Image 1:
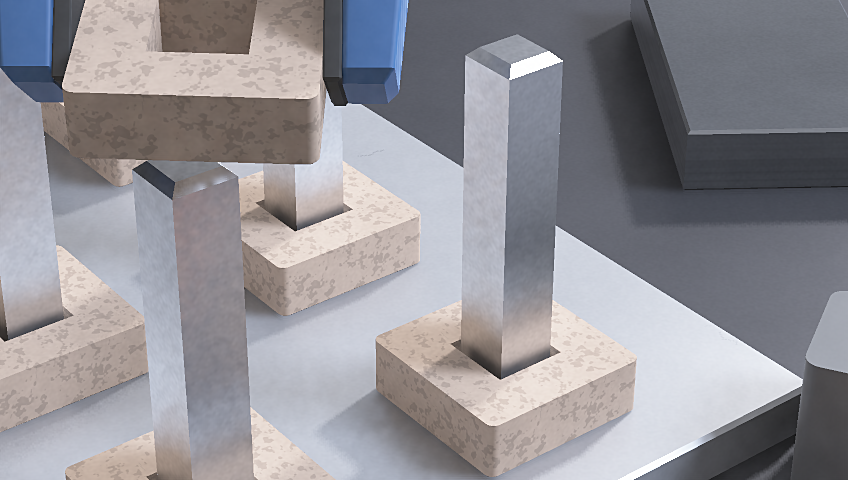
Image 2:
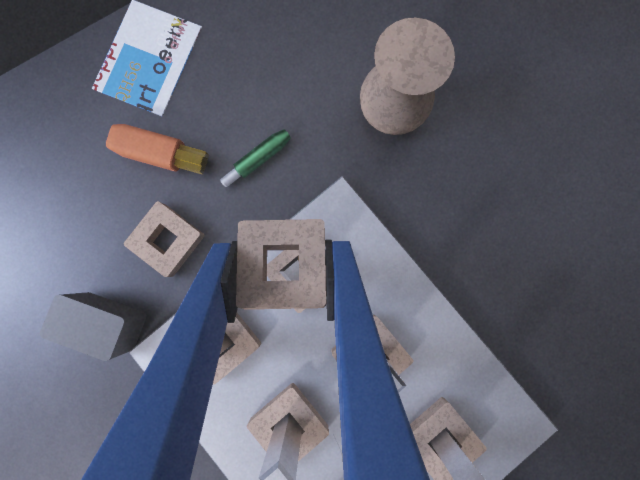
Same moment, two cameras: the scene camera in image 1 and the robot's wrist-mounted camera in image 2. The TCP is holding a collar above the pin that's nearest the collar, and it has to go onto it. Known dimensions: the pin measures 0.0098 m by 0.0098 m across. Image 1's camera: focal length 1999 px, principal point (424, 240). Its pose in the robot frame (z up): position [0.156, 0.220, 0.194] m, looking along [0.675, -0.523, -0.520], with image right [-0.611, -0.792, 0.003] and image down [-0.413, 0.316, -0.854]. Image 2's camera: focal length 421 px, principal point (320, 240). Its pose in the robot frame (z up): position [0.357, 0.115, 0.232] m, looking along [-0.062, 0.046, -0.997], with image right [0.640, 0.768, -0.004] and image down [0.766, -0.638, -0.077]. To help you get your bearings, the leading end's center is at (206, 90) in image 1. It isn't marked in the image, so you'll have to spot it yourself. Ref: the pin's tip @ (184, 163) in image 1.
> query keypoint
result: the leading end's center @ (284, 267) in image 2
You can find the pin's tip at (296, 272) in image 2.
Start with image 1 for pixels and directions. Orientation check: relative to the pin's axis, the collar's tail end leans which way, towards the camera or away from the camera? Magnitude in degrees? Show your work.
If it were straight, the collar would be seen about 63° from end-on
It's seen about 55° from end-on
Its tail end leans 63 - 55 = 8° towards the camera, so its leading end points away from the camera
Final answer: Towards, 8 deg

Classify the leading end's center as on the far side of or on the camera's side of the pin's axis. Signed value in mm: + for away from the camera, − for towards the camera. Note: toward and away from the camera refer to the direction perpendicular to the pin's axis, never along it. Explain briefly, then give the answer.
Leading end at (206, 90), pin at (184, 163)
Gap along the axis ≈ 11.5 mm
Pushed straight on, it lands at (211, 171)
Its miss has a component of 10.2 px towards the camera
Scale that way ≈ 3.84 px/mm
Offset = 10.2 / 3.84 = 2.7 mm
Final answer: -2.7

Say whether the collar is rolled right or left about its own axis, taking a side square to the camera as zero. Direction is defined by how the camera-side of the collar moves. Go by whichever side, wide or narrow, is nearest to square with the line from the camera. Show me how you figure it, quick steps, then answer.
Across its leading end, its midline runs from (86, 86) to (326, 93)
Square to the camera, that would run from (85, 96) to (326, 84)
So it's rolled about 8° left
Final answer: Left

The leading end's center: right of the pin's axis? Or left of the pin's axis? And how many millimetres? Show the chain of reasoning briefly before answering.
Leading end at (206, 90), pin at (184, 163)
Gap along the axis ≈ 11.5 mm
Pushed straight on, it lands at (211, 171)
Its miss has a component of 26.5 px right
Scale that way ≈ 7.94 px/mm
Offset = 26.5 / 7.94 = 3.3 mm
Final answer: Right, 3.3 mm
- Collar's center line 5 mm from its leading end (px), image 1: (204, 56)
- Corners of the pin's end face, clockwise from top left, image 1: (146, 160), (193, 144), (222, 165), (175, 182)
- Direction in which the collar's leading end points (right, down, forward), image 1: [-0.02, 0.77, 0.63]
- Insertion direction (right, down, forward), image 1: [0.00, 0.85, 0.52]
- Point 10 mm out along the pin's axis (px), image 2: (294, 272)
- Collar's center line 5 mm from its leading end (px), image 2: (282, 264)
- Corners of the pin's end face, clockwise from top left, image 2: (283, 271), (297, 260), (309, 273), (295, 285)
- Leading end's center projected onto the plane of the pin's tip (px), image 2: (286, 267)

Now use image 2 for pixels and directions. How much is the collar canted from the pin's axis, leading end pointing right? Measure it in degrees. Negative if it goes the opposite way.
1

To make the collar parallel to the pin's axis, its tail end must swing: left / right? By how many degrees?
Right, 1 deg
